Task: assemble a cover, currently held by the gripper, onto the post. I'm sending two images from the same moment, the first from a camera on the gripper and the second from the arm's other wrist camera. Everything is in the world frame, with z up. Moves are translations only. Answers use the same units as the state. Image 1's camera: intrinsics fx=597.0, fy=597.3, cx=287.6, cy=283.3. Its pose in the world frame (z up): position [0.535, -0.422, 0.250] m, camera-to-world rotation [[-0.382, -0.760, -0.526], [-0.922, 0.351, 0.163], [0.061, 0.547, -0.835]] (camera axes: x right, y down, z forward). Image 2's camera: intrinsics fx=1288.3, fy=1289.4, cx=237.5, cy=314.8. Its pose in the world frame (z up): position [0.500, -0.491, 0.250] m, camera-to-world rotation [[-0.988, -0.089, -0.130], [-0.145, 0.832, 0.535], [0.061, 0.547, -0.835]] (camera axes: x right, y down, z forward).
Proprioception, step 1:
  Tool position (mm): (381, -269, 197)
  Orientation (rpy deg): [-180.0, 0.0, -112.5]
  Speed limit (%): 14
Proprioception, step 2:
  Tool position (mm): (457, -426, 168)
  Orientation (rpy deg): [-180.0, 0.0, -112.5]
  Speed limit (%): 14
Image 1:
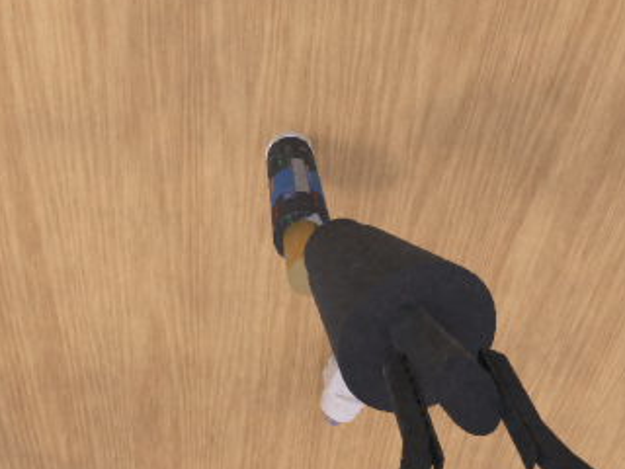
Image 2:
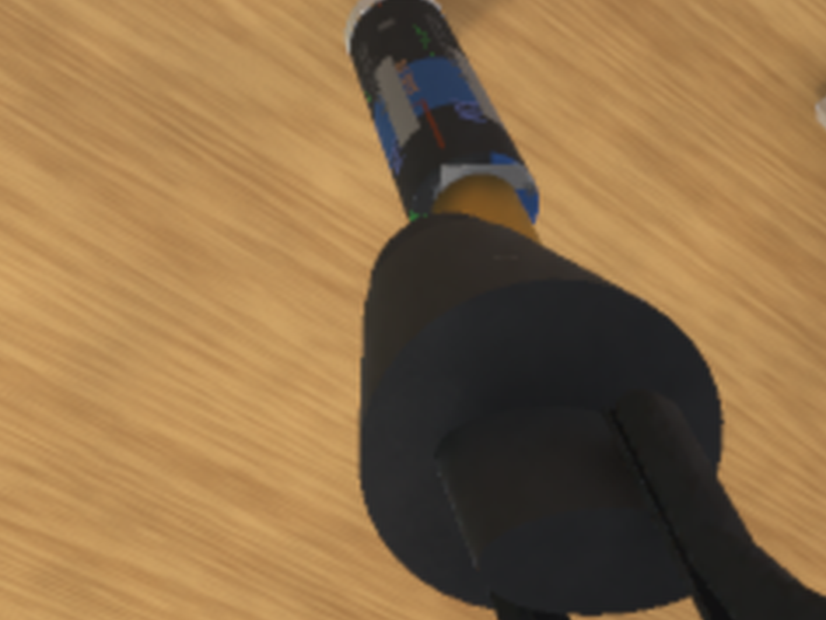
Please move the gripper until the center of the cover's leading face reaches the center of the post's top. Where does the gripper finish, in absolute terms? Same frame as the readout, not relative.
(440, -413, 147)

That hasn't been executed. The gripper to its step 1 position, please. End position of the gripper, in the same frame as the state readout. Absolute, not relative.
(381, -269, 197)

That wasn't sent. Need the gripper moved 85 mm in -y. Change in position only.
(0, -85, 0)
